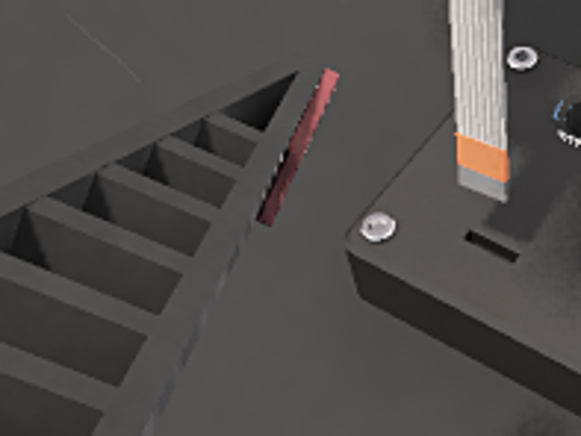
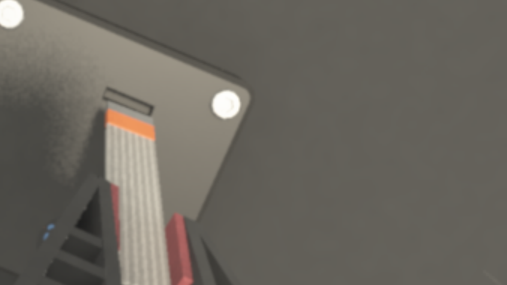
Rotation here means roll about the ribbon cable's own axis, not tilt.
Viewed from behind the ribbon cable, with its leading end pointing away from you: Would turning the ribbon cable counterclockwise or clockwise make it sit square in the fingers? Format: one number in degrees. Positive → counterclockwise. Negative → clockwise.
-5.2
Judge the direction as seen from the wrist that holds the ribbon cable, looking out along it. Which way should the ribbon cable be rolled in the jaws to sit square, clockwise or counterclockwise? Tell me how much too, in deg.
clockwise, 5.2 degrees
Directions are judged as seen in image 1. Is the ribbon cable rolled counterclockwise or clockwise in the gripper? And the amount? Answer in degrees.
counterclockwise, 5.2 degrees
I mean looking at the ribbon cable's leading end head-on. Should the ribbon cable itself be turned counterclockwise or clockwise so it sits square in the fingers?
counterclockwise
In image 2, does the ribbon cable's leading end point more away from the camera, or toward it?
away
